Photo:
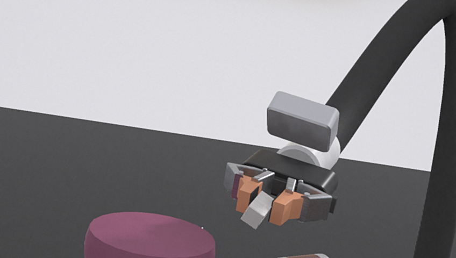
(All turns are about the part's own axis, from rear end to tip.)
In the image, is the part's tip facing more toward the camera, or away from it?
Toward

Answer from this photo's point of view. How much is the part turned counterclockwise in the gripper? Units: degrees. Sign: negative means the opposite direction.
-19
